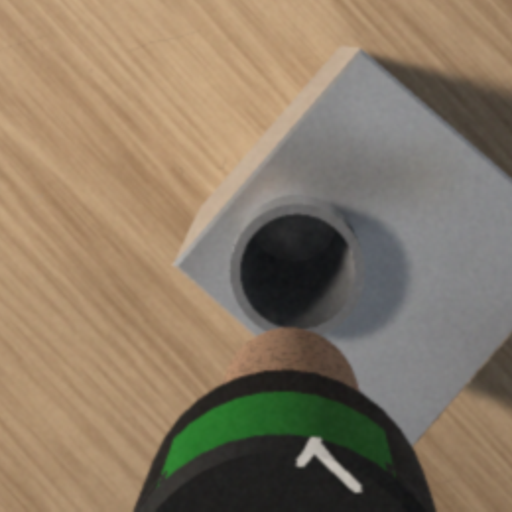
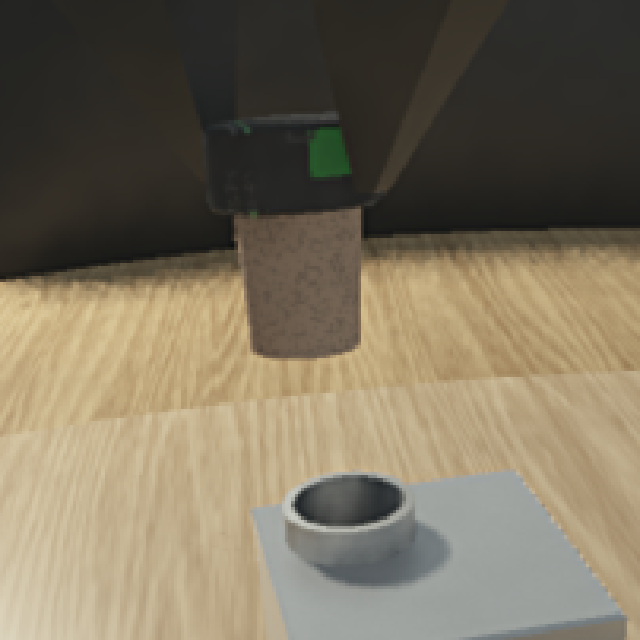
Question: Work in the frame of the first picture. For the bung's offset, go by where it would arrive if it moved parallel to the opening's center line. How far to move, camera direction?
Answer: 6.6 mm toward the camera.

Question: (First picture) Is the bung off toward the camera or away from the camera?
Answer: away from the camera

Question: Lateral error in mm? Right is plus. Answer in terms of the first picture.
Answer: -2.3 mm

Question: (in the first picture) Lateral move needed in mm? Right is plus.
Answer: 2.3 mm

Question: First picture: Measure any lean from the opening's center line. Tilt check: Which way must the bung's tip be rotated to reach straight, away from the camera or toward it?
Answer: The tip must be rotated 4° toward the camera.

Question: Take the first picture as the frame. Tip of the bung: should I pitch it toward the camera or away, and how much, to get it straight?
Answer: Toward, 4°
